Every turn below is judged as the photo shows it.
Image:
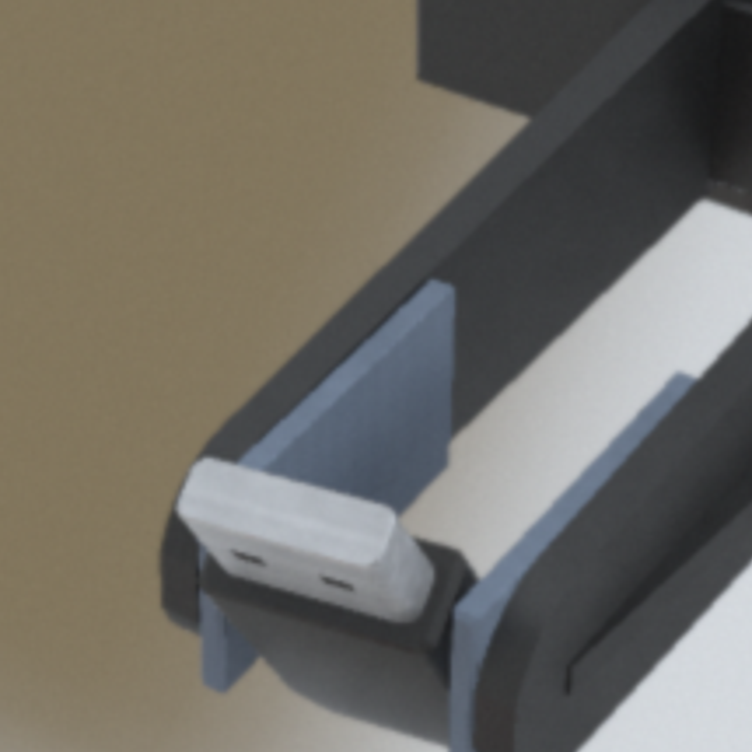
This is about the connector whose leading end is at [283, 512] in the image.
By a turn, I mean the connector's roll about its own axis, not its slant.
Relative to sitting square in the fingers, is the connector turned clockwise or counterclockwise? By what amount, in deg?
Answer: 7° counterclockwise

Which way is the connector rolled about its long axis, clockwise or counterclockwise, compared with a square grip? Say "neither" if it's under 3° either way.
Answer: counterclockwise
